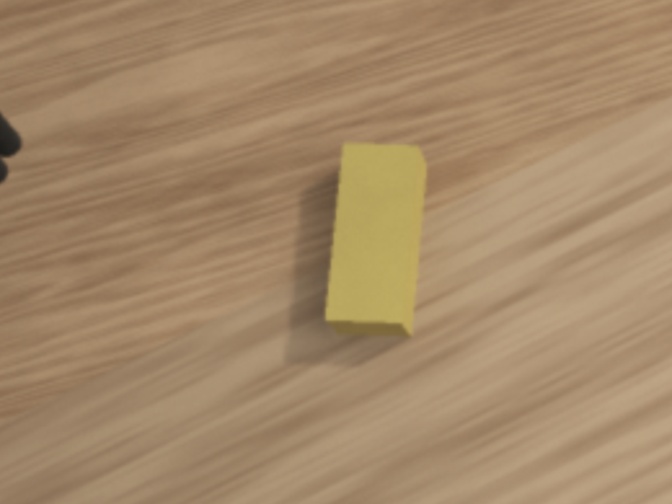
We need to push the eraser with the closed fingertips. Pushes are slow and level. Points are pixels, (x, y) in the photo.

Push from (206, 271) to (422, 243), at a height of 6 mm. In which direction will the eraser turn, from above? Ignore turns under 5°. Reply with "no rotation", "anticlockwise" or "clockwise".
anticlockwise
